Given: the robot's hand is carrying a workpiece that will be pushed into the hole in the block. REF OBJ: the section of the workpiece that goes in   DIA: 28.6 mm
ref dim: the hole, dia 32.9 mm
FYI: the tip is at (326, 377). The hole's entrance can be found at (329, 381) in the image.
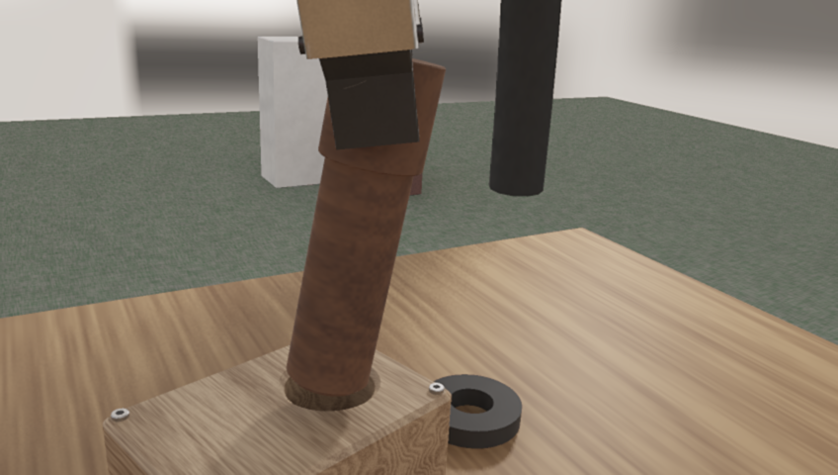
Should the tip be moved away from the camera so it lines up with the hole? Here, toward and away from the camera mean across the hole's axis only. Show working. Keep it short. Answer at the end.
Tip at (326, 377), hole at (329, 381)
Gap along the axis ≈ 8.7 mm
Pushed straight in, it lands at (326, 398)
Its miss has a component of 16.7 px toward the camera
Scale that way ≈ 1.54 px/mm
Offset = 16.7 / 1.54 = 10.8 mm
Answer: Yes

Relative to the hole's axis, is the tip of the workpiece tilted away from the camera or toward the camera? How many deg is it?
Toward, 3°

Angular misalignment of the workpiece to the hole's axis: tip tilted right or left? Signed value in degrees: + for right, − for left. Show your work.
Tip at (326, 377)
50 mm back along its center line: (354, 240)
If it were straight, that would be at (327, 240)
The difference has a component of 27.1 px right
At about 3.12 px/mm, that's 27.1 / 3.12 = 8.7 mm
Its top leans asin(8.7 / 50) = 10° that way, so its tip points left
Answer: -10

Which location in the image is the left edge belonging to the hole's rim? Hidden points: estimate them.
(283, 382)

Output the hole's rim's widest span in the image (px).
91 px

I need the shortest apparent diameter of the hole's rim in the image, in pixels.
49 px

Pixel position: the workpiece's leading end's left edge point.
(290, 372)

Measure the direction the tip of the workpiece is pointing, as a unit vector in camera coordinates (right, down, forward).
[-0.21, 0.94, 0.27]

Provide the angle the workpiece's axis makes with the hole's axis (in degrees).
10°
